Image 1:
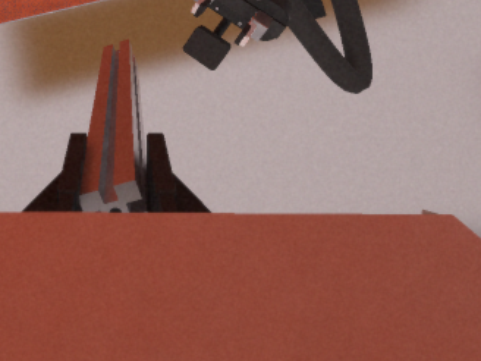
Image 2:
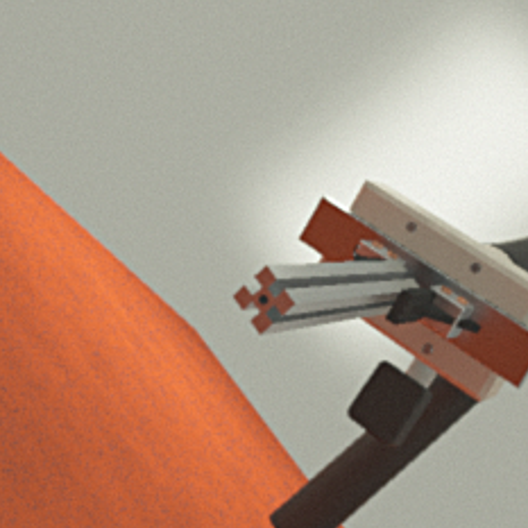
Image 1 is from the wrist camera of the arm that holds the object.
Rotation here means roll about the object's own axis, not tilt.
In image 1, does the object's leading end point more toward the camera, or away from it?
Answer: Away
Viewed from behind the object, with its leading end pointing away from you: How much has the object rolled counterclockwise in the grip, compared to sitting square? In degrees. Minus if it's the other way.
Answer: 19
